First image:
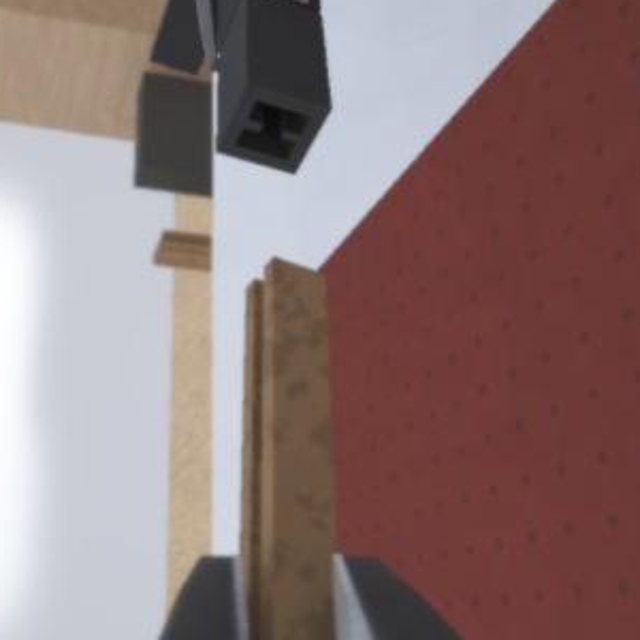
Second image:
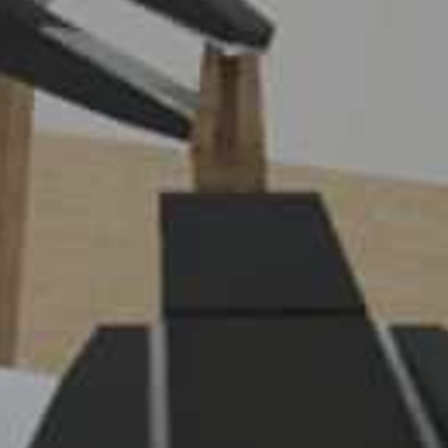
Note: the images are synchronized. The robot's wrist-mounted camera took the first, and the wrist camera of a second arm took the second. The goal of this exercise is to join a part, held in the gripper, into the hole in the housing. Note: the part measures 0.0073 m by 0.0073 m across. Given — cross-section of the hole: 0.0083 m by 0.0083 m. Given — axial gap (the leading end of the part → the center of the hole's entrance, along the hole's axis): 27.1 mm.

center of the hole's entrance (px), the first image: [272, 131]
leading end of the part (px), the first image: [284, 281]
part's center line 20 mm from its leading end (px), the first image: [285, 422]
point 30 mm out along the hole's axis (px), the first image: [278, 291]
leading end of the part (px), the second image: [229, 179]
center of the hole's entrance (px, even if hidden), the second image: [238, 266]
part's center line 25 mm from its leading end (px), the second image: [231, 115]
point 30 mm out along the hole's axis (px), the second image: [217, 158]
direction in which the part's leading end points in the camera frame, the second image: [-0.09, 0.17, -0.98]
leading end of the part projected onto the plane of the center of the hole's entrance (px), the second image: [250, 282]
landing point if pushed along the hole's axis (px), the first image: [278, 139]
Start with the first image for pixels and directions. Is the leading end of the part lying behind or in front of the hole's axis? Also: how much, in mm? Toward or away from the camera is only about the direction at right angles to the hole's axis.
behind, 1 mm
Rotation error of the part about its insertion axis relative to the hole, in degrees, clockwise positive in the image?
+6
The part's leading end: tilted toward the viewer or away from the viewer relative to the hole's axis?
toward
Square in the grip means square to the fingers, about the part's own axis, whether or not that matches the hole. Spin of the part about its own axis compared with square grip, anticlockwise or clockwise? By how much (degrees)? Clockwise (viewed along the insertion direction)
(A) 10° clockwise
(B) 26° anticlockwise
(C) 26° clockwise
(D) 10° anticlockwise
C
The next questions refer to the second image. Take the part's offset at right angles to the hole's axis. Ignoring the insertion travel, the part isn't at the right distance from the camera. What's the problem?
It's too far from the camera.
